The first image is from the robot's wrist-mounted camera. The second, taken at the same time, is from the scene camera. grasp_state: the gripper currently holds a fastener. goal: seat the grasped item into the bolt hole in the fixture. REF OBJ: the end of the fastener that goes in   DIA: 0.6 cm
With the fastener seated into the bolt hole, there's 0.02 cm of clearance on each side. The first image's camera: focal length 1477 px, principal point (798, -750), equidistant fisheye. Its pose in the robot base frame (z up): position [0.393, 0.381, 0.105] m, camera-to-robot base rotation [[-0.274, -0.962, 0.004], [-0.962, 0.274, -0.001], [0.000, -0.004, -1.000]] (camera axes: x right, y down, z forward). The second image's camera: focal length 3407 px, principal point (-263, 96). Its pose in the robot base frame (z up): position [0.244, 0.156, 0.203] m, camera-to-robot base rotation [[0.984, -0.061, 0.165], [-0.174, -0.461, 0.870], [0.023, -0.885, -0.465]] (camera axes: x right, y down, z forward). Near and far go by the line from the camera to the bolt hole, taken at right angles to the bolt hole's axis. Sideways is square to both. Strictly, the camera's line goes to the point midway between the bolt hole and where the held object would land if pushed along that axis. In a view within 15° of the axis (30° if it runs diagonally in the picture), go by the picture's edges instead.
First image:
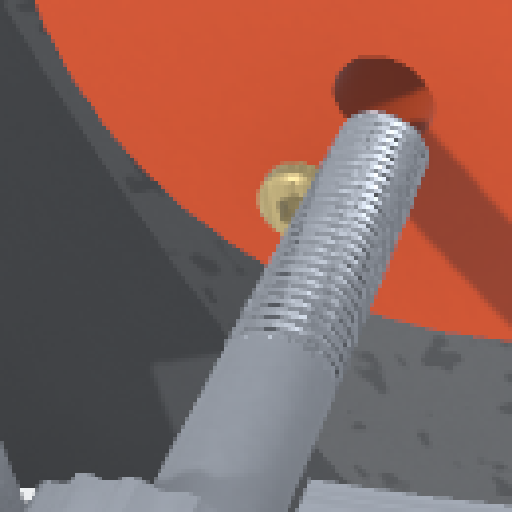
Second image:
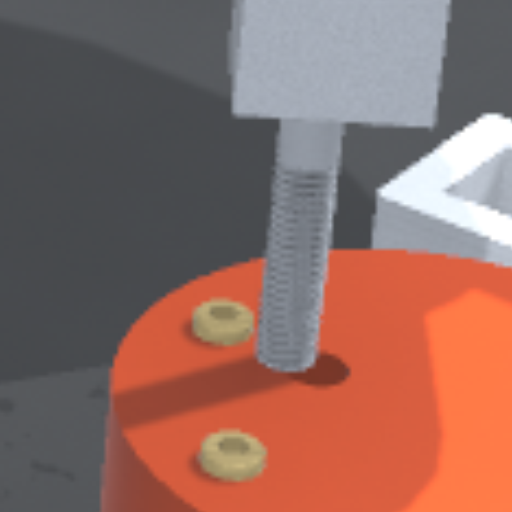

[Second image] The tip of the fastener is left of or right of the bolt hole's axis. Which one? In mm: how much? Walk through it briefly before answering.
Tip at (285, 356), bolt hole at (315, 368)
Gap along the axis ≈ 1.1 mm
Pushed straight in, it lands at (284, 366)
Its miss has a component of 31.8 px left
Scale that way ≈ 10.53 px/mm
Offset = 31.8 / 10.53 = 3.0 mm
Final answer: 3.0 mm left
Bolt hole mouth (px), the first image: (383, 99)
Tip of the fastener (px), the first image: (383, 148)
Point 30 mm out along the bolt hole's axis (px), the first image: (225, 421)
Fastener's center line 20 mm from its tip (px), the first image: (289, 350)
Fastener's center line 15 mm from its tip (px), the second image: (300, 221)
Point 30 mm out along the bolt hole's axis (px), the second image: (348, 92)
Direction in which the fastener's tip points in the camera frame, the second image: [-0.02, 0.89, 0.46]
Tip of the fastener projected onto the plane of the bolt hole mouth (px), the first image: (388, 138)
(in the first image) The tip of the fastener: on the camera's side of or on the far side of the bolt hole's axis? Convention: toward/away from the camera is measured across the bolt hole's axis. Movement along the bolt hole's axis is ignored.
Far side
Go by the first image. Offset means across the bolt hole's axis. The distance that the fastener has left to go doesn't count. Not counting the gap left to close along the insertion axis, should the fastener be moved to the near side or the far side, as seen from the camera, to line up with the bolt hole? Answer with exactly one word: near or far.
near
